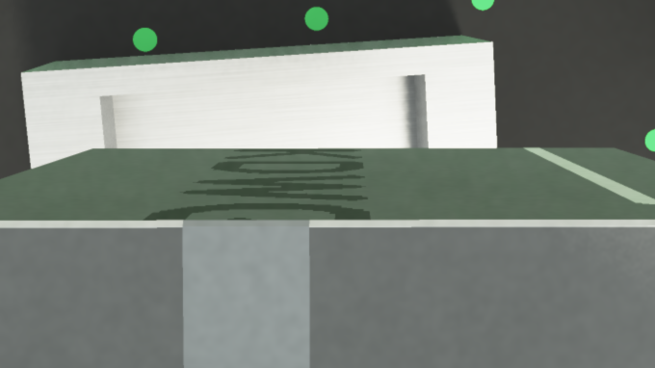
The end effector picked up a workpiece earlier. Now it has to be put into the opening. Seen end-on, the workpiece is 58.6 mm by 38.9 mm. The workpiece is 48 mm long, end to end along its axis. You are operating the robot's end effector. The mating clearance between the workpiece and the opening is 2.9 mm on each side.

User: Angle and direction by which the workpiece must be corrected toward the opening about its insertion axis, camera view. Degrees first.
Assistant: 3.5° counterclockwise
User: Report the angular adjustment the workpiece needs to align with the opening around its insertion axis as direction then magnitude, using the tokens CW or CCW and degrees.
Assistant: CCW 3.5
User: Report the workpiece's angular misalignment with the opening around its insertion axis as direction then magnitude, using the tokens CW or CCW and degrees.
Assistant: CW 3.5
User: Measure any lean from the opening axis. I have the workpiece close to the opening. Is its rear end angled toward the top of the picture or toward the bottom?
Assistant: Top
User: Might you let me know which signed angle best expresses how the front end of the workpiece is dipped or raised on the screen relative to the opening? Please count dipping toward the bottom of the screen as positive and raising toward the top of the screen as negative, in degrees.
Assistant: +4.5°
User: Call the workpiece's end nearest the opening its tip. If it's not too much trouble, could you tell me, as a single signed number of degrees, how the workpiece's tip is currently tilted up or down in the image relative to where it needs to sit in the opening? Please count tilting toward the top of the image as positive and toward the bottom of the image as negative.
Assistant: -4.5°
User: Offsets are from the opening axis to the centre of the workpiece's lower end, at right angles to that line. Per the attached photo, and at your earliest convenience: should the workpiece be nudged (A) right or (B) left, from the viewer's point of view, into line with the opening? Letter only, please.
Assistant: B
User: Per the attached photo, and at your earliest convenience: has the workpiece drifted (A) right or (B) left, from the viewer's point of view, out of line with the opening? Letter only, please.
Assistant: A
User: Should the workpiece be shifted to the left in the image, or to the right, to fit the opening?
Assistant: It should be shifted to the left.
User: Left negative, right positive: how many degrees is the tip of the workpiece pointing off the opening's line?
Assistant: 5.3°
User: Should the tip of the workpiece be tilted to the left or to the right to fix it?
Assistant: The tip should be tilted to the left.
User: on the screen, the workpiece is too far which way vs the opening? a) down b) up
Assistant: b
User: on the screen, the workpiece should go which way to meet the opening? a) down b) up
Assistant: a
